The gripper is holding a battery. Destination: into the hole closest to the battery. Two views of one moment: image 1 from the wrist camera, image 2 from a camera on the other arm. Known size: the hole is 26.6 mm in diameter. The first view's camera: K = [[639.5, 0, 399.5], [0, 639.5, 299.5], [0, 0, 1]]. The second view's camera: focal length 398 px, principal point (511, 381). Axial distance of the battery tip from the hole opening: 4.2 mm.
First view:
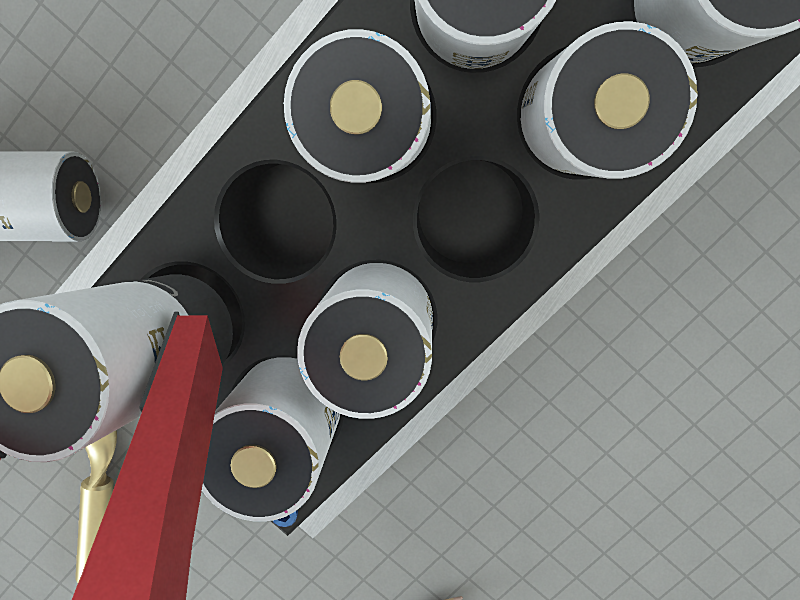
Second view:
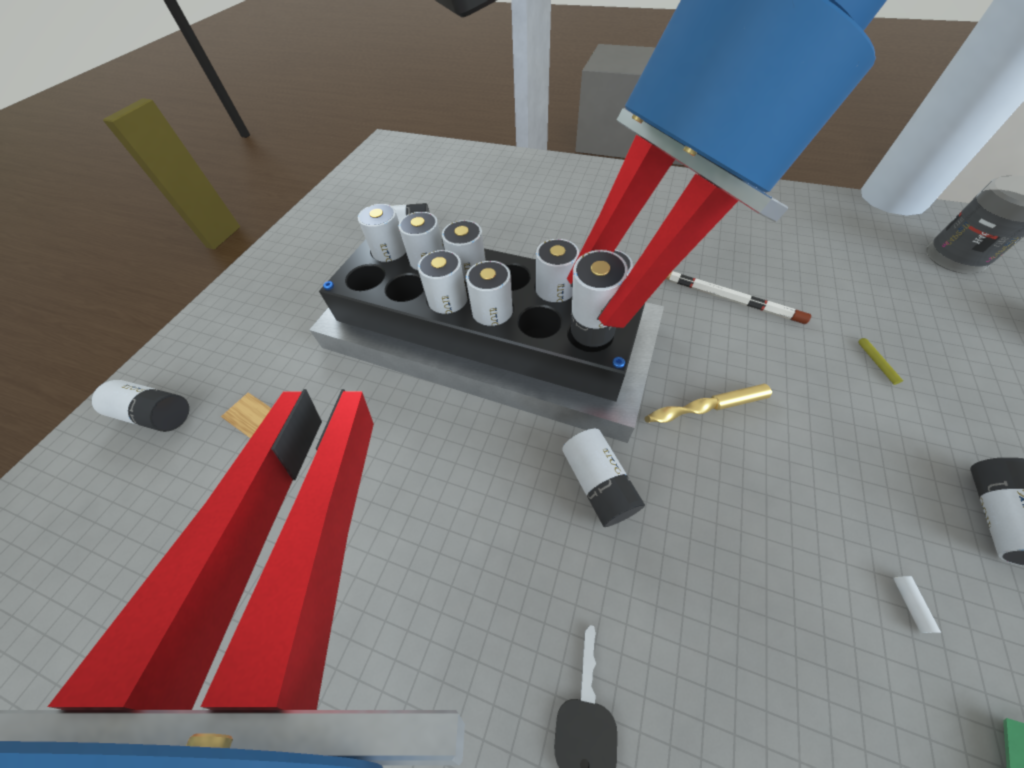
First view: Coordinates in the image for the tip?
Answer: (179, 329)
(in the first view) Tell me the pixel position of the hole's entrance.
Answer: (186, 320)
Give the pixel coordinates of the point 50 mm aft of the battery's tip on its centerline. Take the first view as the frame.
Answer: (29, 383)
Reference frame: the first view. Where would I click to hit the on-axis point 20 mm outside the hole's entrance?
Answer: (149, 344)
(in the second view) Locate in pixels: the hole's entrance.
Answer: (590, 333)
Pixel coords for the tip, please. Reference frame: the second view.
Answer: (593, 328)
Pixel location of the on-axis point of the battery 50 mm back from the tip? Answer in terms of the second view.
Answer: (600, 269)
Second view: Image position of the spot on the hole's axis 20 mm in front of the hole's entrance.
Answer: (594, 310)
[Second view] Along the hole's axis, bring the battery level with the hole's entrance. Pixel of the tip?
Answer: (592, 333)
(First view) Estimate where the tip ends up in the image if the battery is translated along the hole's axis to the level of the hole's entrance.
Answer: (186, 325)
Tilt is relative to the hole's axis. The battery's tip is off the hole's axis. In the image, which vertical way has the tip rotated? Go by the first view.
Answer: Down
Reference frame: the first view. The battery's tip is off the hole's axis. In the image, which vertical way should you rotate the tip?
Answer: Up
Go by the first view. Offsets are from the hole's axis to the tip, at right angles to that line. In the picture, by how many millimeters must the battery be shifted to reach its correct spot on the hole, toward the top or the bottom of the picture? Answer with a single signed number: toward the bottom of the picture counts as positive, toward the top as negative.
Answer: -1.3 mm
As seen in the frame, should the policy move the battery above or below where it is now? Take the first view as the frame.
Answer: Above
